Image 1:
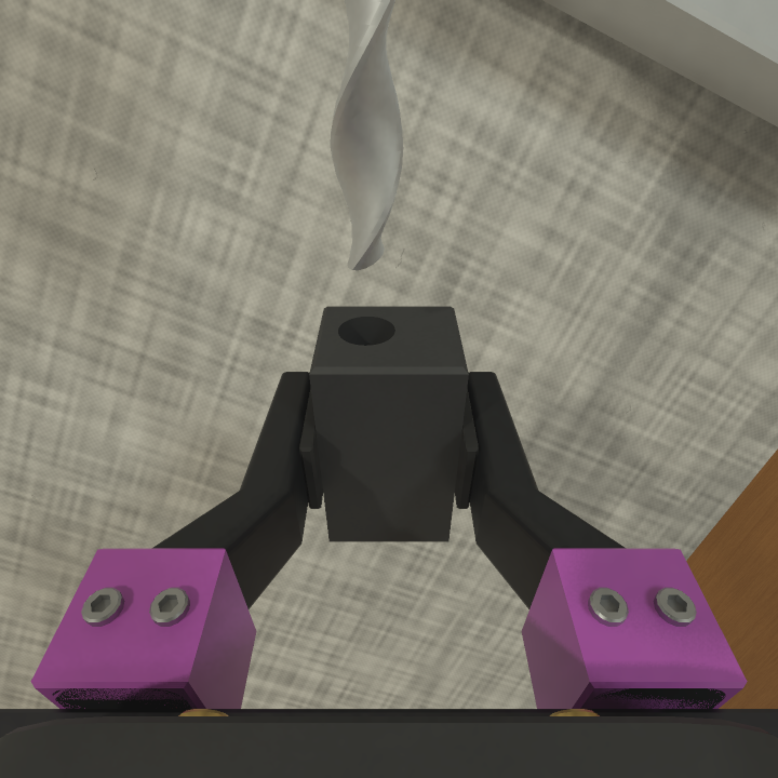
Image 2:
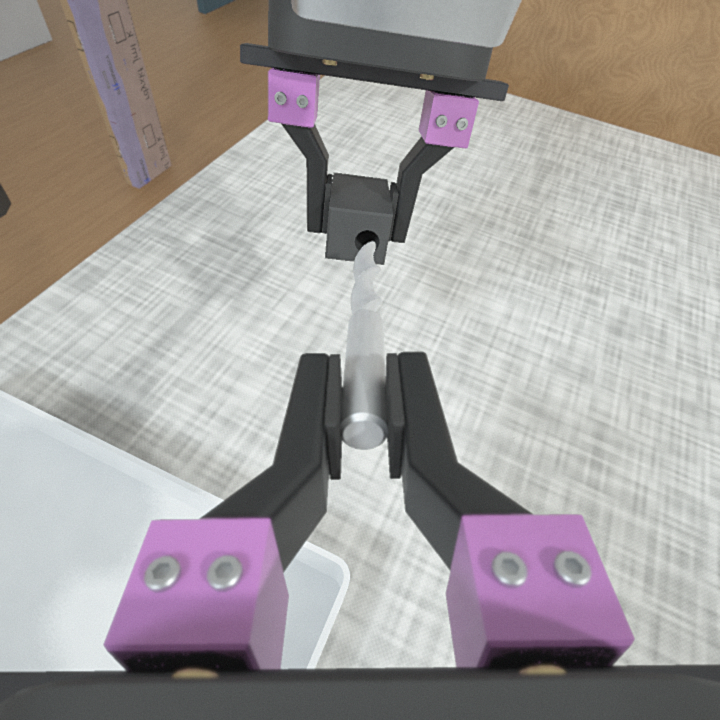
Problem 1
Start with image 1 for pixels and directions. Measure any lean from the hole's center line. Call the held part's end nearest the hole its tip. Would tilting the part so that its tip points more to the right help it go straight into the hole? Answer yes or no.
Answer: yes

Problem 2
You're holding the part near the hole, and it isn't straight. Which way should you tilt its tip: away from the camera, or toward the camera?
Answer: toward

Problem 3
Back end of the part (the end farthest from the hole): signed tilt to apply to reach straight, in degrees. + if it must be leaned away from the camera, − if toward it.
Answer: 5°

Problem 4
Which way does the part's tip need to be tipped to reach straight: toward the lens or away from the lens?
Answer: Toward the lens, by 5°.

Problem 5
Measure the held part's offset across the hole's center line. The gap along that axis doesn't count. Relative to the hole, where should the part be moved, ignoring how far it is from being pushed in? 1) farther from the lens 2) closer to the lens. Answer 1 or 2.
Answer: 1

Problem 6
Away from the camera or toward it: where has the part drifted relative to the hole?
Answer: Toward it

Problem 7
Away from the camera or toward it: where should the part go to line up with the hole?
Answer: Away from it
